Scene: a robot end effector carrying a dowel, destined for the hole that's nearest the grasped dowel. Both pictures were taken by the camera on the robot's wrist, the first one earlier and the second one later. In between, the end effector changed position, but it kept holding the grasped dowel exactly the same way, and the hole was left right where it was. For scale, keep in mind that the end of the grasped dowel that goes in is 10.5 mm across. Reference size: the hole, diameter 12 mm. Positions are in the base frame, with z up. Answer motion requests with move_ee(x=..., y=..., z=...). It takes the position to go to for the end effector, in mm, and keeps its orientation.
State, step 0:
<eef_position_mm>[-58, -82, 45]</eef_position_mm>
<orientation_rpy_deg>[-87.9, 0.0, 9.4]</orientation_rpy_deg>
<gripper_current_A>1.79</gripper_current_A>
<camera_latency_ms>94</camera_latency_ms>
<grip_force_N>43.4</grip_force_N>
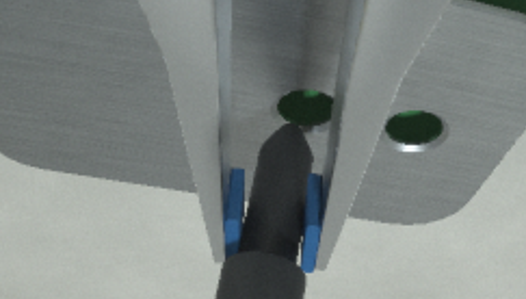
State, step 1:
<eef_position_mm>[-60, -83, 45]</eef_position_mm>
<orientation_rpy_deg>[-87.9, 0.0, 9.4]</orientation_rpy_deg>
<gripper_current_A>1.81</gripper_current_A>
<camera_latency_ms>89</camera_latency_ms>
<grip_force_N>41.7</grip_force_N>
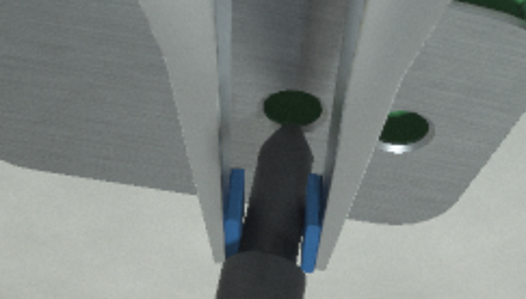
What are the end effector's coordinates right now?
[-60, -83, 45]
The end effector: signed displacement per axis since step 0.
[-2, -1, 0]
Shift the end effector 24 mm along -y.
move_ee(x=-60, y=-107, z=45)
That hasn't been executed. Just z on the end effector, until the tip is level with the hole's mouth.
move_ee(x=-60, y=-83, z=41)
